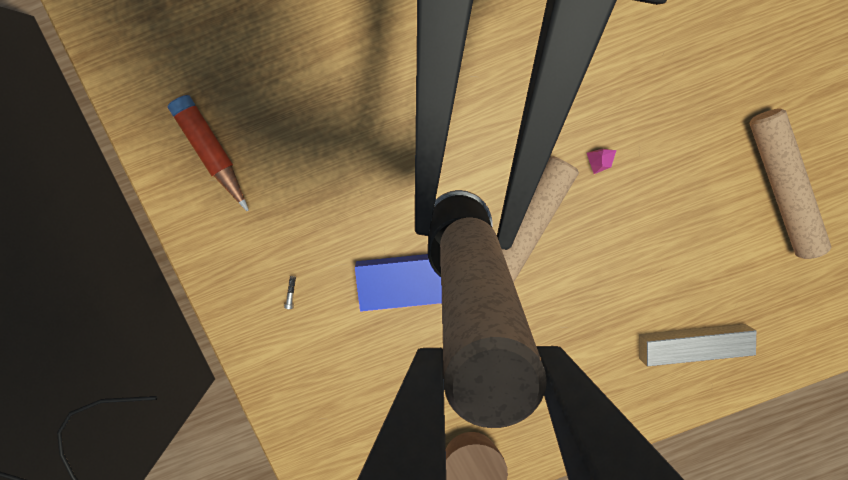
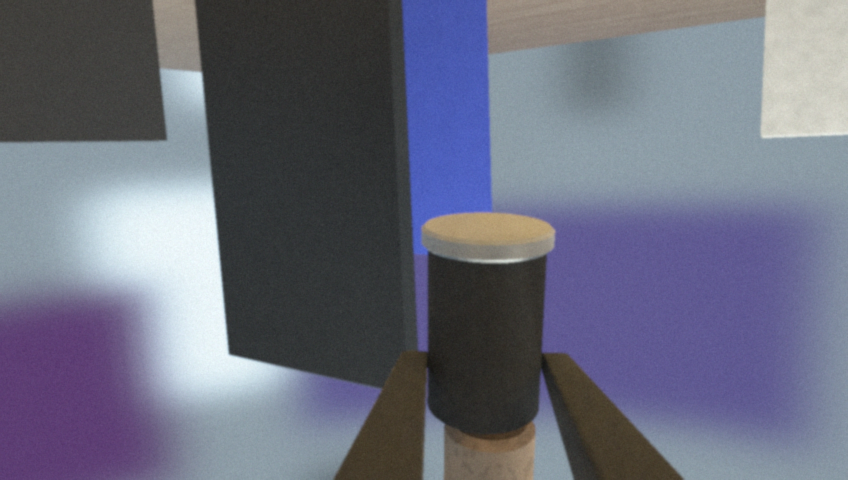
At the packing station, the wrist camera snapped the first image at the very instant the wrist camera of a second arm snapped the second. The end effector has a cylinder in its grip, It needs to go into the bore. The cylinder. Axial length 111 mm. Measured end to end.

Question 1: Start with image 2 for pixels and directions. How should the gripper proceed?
Shift the cylinder 2 mm to the left and 4 mm further from the camera. Then push it straight in.
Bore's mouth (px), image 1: (463,251)
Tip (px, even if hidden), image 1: (469,244)
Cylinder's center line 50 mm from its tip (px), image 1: (477,289)
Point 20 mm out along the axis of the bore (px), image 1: (465,267)
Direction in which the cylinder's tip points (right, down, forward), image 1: [0.02, -0.28, 0.96]
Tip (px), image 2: (489,418)
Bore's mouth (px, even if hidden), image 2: (482,403)
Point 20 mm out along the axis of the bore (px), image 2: (480,470)
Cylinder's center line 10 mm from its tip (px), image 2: (488,453)
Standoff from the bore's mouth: 2 mm
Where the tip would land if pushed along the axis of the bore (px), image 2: (490,412)
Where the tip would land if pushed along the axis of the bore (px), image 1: (468,242)

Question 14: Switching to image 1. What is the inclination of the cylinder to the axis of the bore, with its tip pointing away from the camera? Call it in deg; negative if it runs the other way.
0.0
